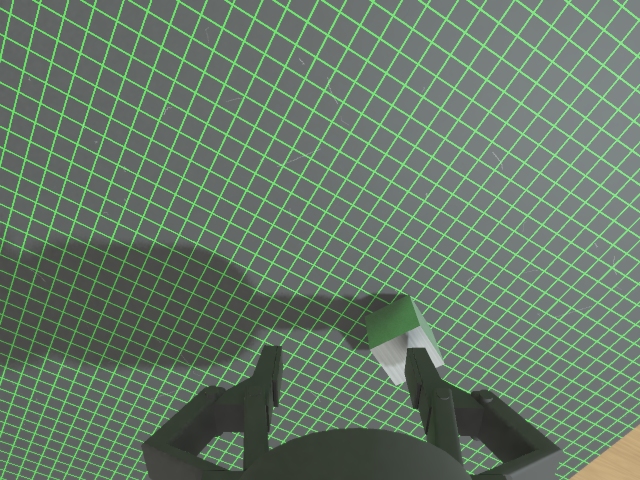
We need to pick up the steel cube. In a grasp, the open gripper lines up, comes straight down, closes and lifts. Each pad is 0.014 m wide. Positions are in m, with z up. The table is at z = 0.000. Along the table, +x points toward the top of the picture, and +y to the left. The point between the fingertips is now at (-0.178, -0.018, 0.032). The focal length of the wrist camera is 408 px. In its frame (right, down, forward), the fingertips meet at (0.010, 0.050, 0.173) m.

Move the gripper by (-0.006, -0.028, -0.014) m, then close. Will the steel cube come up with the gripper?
Yes

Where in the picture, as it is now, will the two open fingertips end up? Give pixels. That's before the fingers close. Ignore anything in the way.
(345, 347) and (459, 349)

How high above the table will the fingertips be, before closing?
0.018 m

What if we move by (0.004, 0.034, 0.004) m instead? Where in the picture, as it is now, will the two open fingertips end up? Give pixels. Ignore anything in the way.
(198, 358) and (325, 360)
